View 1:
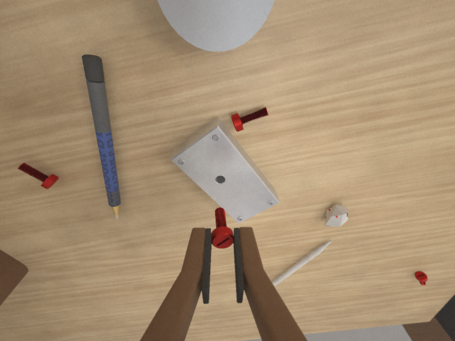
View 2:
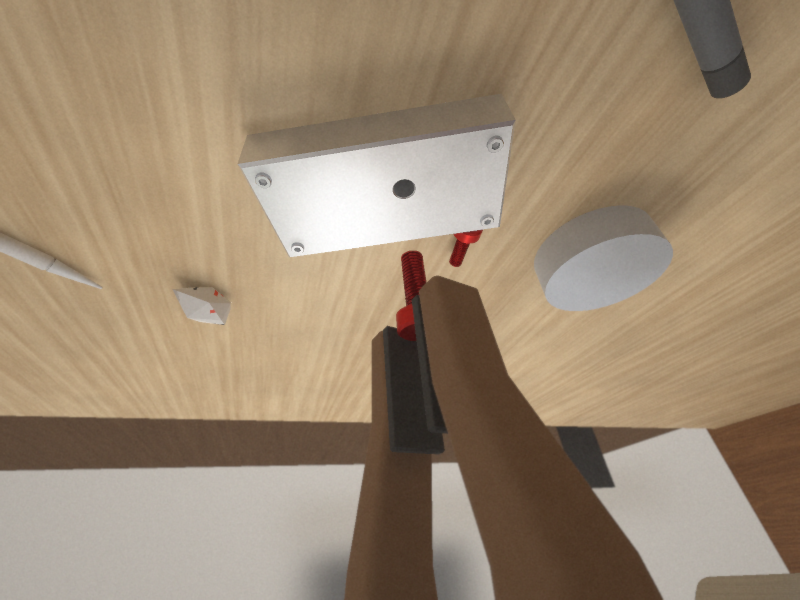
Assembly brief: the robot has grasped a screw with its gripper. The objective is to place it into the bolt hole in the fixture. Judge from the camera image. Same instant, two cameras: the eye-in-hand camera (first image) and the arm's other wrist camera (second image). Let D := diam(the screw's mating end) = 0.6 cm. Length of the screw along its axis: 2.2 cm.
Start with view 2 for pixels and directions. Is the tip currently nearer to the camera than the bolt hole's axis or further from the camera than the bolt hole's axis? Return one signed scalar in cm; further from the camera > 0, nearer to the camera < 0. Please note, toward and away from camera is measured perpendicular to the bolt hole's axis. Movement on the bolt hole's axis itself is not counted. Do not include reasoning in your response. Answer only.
-0.06

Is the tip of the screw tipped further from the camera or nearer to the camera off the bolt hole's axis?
Nearer
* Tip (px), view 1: [219, 211]
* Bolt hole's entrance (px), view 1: [220, 179]
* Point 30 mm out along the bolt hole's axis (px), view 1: [220, 210]
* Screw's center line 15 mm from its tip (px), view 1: [221, 230]
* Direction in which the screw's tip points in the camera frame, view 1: [-0.10, -0.51, 0.85]
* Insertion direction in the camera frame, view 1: [-0.03, -0.56, 0.83]
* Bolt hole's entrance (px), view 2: [404, 189]
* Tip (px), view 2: [411, 256]
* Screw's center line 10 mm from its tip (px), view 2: [415, 288]
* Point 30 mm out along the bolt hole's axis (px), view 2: [413, 258]
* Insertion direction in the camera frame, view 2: [-0.08, -0.81, 0.59]
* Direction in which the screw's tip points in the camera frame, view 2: [-0.09, -0.86, 0.51]
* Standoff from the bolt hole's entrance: 2.96 cm
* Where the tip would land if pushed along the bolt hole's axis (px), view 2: [402, 188]
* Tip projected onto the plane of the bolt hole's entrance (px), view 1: [220, 180]

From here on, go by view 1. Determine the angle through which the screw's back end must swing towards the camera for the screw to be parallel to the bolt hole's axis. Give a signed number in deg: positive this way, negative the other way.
-3
